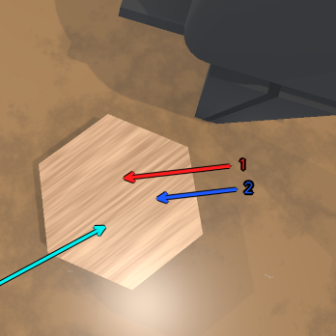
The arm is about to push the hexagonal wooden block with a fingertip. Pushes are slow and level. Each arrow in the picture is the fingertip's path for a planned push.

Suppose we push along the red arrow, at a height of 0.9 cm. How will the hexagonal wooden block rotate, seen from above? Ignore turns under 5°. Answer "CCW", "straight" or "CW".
CCW
